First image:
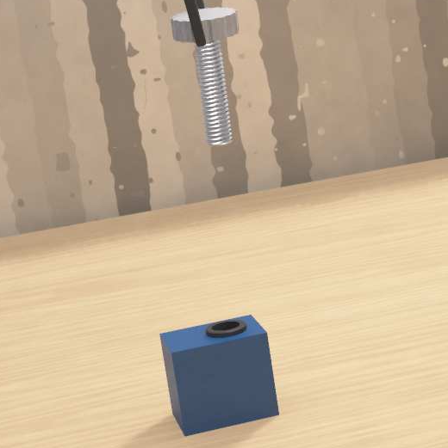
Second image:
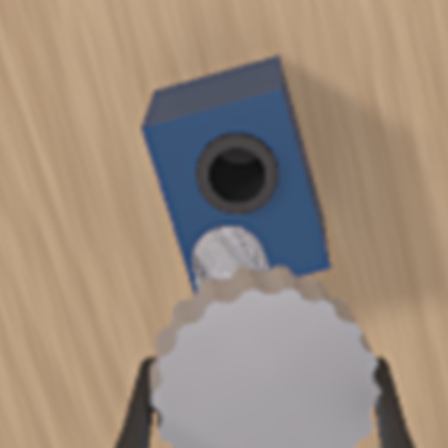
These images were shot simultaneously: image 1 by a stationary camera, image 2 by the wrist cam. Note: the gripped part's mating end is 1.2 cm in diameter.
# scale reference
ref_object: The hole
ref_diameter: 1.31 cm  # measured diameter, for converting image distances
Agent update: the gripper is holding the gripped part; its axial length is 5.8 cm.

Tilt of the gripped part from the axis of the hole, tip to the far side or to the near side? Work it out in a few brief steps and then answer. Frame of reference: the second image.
Tip at [227, 259]
50 mm back along its center line: [260, 372]
If it were straight, that would be at [218, 386]
The difference has a component of 15.3 px to the near side
At about 6.94 px/mm, that's 15.3 / 6.94 = 2.2 mm
Its back end leans asin(2.2 / 50) = 3° that way, so its tip points to the far side
Answer: Far side
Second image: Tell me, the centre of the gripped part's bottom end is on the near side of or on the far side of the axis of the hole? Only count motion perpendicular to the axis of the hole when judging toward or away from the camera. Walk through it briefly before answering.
The second image: tip at [227, 259], hole at [237, 175]
The first image: tip at [219, 142], hole at [225, 326]
Let g be the gap along the axis, d the offset away from the second image's camera, and s the offset to the right in the second image
s ≈ -0.8 mm
In the second image it looks 13.8 mm out along the axis: 0.27 g + 0.96 d = 13.8
In the first image it looks 80.5 mm out along the axis: 0.96 g + 0.05 d - 0.28 s = 80.5
Solving: g = 84.1 mm, d = -9.3 mm
Answer: Near side
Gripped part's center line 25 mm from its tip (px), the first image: [212, 88]
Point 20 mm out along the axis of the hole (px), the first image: [219, 284]
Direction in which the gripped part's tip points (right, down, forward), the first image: [0.10, 0.95, 0.29]
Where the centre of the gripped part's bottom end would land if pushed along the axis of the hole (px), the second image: [236, 133]
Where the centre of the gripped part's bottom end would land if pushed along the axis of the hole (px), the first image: [246, 323]
